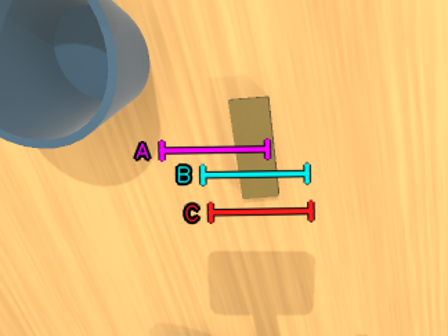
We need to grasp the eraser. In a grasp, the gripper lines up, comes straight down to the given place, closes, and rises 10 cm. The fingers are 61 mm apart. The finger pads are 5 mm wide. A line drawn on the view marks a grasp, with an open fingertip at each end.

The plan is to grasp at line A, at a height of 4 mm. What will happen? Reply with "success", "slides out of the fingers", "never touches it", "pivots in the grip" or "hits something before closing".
hits something before closing
